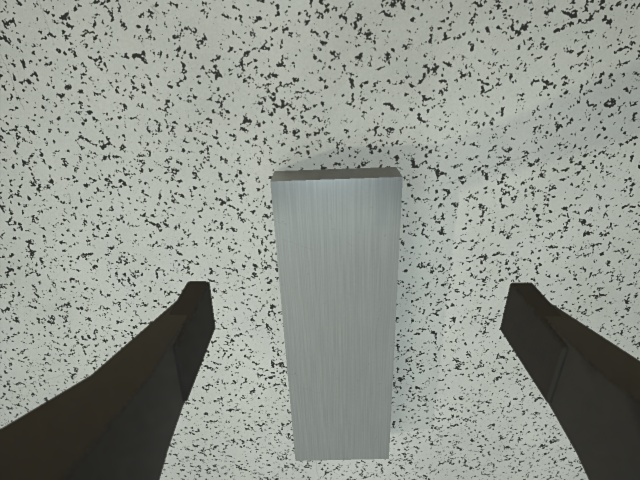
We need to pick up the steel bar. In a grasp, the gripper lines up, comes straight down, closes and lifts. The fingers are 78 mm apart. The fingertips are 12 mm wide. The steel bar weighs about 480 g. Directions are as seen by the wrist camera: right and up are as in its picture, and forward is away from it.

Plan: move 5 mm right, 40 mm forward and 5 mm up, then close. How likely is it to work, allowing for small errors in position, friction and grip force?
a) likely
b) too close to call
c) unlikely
a
